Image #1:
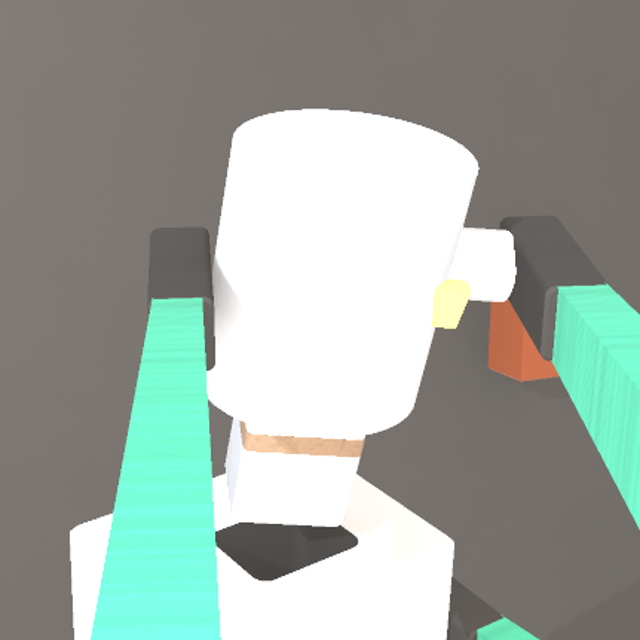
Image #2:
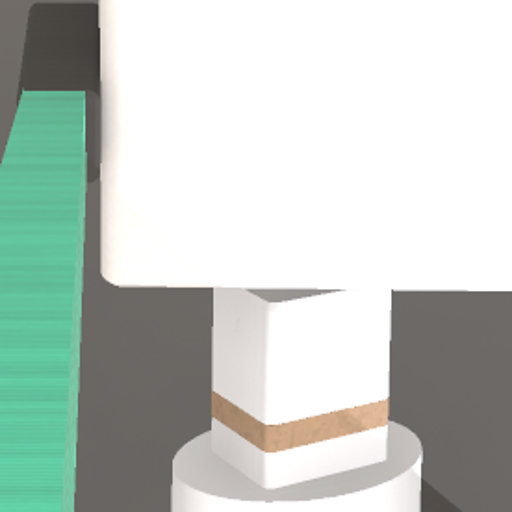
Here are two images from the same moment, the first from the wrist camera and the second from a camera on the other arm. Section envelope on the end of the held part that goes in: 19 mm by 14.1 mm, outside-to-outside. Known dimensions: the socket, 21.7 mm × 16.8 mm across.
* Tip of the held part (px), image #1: [282, 495]
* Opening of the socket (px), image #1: [284, 539]
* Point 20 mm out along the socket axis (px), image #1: [286, 436]
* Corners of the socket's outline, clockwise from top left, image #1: [204, 535], [304, 498], [364, 543], [261, 585]
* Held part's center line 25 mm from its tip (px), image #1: [307, 379]
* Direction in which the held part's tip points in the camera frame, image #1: [-0.10, 0.83, 0.55]
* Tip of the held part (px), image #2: [302, 277]
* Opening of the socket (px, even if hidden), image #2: [303, 220]
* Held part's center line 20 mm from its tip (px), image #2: [299, 424]
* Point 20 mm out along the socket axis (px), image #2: [296, 354]
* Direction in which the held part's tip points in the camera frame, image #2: [0.00, -0.98, -0.18]
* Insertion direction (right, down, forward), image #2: [0.00, -0.92, -0.40]
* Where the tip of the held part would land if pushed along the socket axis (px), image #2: [304, 219]
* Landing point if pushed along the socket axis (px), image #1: [281, 538]
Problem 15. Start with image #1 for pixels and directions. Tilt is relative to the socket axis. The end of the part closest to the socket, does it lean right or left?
It leans left.
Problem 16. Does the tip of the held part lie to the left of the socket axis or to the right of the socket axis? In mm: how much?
Left, 0.4 mm
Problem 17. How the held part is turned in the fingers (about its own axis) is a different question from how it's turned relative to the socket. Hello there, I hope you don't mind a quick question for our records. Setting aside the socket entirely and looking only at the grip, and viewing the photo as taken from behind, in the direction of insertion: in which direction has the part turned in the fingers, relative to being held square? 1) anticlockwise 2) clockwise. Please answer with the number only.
1
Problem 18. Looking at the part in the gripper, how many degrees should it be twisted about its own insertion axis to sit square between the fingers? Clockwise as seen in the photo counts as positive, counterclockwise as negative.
2°
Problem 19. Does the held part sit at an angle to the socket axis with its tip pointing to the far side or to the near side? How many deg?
Far side, 11°
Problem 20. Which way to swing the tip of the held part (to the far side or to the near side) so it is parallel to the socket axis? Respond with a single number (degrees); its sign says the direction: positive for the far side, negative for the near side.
-11
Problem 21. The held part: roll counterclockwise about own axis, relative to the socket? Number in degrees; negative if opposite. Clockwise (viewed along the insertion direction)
-30
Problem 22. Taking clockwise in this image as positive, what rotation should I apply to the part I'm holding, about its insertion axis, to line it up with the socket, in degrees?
-30°
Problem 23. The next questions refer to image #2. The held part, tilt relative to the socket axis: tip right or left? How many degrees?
Left, 2°
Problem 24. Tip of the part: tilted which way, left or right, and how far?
2° to the left
